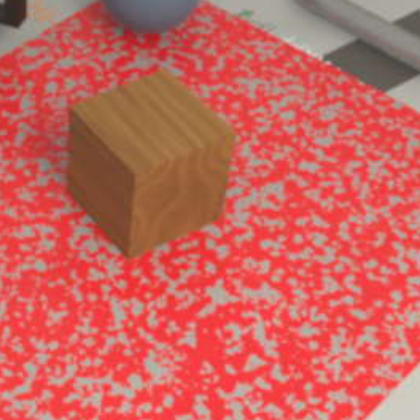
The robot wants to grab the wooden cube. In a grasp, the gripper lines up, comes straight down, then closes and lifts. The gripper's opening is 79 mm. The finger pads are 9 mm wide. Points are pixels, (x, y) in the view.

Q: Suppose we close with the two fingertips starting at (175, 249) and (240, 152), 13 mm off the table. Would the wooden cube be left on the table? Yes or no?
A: Yes
